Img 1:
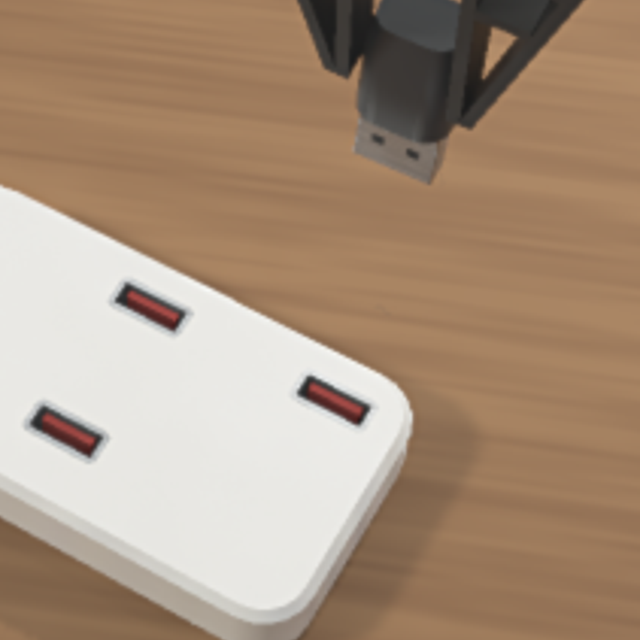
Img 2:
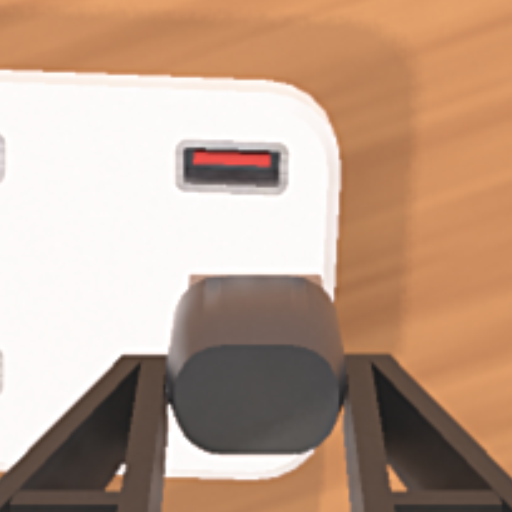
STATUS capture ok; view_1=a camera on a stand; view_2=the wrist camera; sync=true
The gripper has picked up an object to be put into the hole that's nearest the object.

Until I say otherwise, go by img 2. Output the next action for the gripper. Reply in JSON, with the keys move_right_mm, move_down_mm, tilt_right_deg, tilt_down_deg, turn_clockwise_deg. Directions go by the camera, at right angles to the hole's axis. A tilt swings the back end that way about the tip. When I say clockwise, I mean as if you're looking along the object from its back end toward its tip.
{"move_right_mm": -2.7, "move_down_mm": 1.2, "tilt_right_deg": 0, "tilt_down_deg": 0, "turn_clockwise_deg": 2}
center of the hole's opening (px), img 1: x=333, y=400
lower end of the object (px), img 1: x=397, y=158
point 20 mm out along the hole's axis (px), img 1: x=344, y=341
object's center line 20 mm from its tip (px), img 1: x=413, y=74
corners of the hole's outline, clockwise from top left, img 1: x=308, y=373, x=372, y=406, x=359, y=427, x=295, y=394
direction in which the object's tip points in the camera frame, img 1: [0.04, 0.50, 0.86]
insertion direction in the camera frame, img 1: [0.04, 0.50, 0.86]
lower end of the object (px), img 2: x=254, y=296
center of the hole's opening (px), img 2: x=231, y=167
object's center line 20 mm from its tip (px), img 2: x=255, y=355
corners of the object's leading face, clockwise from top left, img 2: x=188, y=272, x=321, y=272, x=321, y=320, x=188, y=320
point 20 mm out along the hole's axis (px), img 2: x=230, y=197
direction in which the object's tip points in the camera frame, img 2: [0.00, -0.26, 0.96]
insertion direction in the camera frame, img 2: [0.00, -0.26, 0.96]
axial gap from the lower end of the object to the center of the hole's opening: 72.9 mm
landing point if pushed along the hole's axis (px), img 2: x=252, y=157
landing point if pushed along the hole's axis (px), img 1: x=351, y=401
